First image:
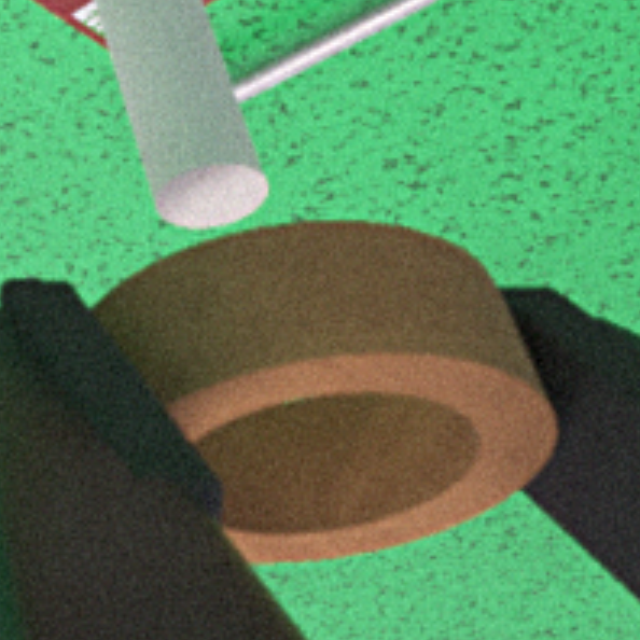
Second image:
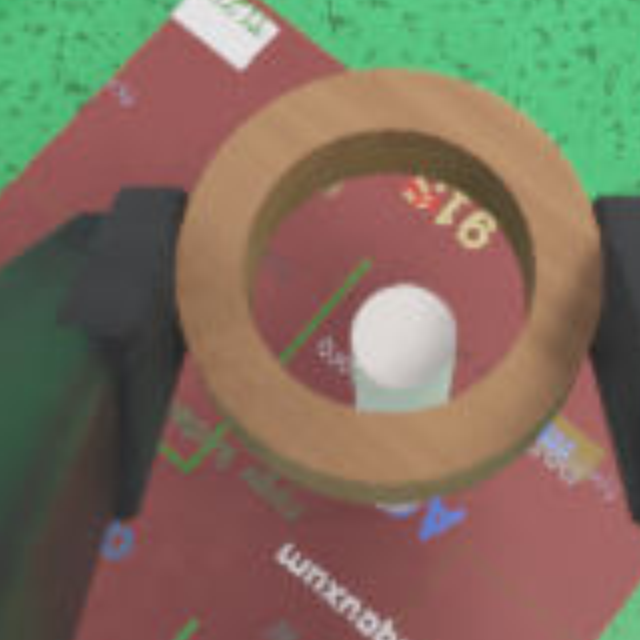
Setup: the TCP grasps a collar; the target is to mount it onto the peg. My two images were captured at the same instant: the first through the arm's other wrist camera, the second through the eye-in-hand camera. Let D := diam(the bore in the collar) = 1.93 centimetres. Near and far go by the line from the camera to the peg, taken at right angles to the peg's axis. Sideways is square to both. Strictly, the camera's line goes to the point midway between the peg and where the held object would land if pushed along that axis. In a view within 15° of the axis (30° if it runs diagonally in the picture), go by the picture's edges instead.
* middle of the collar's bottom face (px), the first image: (276, 334)
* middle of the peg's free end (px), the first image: (211, 196)
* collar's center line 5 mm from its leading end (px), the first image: (299, 401)
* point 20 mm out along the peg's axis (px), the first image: (294, 452)
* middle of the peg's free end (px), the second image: (404, 337)
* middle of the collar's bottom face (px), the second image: (389, 303)
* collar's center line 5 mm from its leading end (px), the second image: (389, 285)
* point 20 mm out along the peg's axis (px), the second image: (408, 266)
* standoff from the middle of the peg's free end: 11.6 mm
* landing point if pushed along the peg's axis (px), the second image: (388, 342)
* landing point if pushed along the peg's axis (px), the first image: (229, 193)
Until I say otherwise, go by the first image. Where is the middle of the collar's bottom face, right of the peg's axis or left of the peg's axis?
right
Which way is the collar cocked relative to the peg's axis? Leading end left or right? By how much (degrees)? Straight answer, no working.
0°
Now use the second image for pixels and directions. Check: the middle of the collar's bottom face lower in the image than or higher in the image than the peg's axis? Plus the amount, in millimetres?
0.4 mm lower
